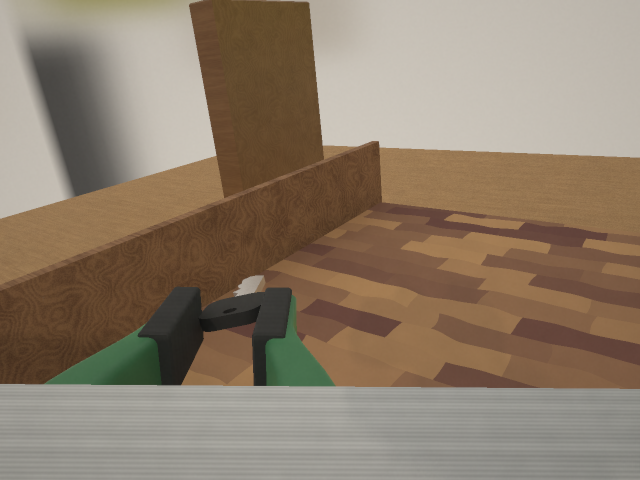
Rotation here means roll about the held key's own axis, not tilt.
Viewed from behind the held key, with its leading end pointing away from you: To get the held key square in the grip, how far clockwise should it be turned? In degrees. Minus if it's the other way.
12.4
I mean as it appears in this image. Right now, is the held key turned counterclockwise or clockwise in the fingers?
counterclockwise
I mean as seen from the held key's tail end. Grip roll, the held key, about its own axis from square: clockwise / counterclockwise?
counterclockwise
